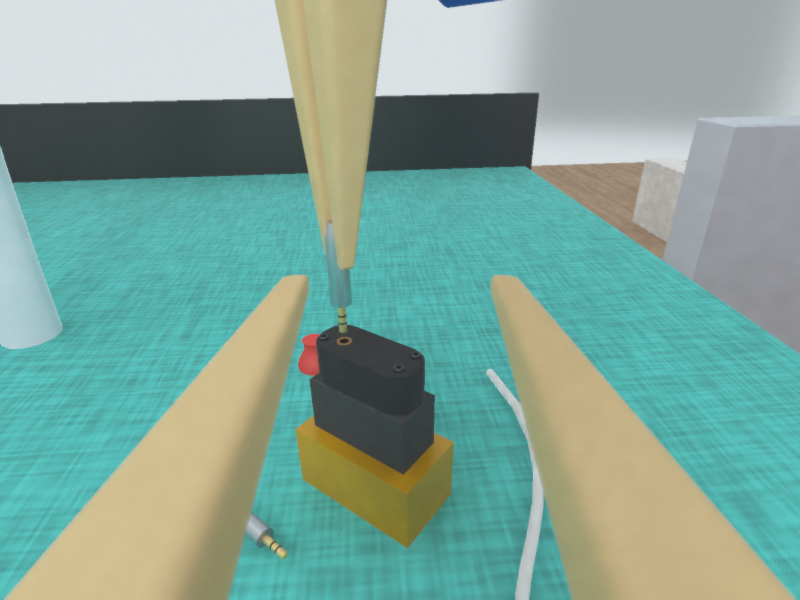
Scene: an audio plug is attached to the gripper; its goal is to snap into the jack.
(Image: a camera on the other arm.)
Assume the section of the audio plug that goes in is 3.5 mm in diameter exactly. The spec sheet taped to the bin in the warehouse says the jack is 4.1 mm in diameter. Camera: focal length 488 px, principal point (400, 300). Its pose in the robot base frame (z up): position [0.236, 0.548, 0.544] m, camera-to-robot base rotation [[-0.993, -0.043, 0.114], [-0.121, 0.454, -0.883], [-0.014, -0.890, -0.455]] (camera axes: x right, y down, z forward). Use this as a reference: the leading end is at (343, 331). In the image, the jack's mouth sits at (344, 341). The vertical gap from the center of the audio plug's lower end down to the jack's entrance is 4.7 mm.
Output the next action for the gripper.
It's lined up and straight, so slide it straight in.

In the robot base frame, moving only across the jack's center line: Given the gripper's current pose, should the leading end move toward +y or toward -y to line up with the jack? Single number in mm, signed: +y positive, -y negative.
0.1

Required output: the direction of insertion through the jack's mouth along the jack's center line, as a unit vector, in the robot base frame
[0.00, 0.00, -1.00]

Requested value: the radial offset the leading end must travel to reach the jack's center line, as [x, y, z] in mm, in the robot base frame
[-0.1, 0.1, 0.0]

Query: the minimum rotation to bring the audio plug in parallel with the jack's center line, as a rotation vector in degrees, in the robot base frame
[0, 0, 0]

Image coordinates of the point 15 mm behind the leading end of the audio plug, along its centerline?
(341, 300)

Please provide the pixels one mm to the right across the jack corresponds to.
2.3

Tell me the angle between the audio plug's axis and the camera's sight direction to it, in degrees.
60

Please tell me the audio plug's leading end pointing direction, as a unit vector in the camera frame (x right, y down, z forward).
[0.01, 0.89, 0.45]

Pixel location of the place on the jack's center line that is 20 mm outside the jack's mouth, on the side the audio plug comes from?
(341, 300)

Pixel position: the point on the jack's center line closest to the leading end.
(343, 331)

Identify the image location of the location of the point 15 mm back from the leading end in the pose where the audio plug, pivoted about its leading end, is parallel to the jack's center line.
(340, 300)

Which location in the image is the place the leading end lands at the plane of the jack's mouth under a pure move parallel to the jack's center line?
(344, 340)
